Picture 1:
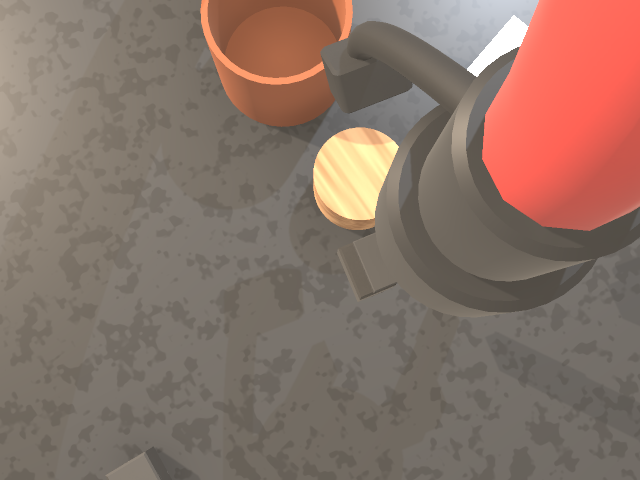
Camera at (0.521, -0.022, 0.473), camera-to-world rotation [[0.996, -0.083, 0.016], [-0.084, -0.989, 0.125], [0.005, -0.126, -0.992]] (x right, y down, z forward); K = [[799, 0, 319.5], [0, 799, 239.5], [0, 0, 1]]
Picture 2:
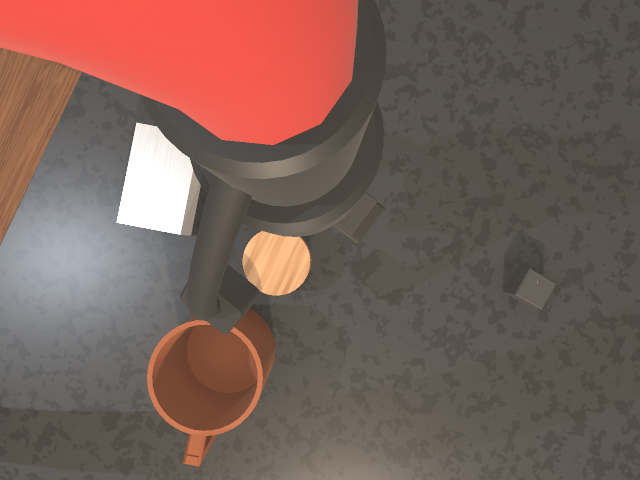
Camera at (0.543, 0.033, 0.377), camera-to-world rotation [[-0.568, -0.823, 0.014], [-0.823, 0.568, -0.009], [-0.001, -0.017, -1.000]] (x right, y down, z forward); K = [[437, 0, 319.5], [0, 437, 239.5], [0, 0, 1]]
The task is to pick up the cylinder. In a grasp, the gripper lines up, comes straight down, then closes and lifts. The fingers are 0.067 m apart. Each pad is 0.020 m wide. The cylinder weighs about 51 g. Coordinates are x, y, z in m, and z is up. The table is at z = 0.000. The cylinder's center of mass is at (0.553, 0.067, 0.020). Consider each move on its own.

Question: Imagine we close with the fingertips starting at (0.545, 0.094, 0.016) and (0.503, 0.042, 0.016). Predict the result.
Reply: A finger hits the cylinder on the way in.

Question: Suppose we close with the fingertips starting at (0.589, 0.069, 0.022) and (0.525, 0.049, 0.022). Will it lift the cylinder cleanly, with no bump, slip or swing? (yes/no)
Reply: yes

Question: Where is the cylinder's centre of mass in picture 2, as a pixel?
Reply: (278, 260)

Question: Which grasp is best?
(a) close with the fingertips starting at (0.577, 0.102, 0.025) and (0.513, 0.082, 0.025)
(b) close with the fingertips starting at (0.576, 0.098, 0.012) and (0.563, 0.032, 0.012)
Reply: (b)
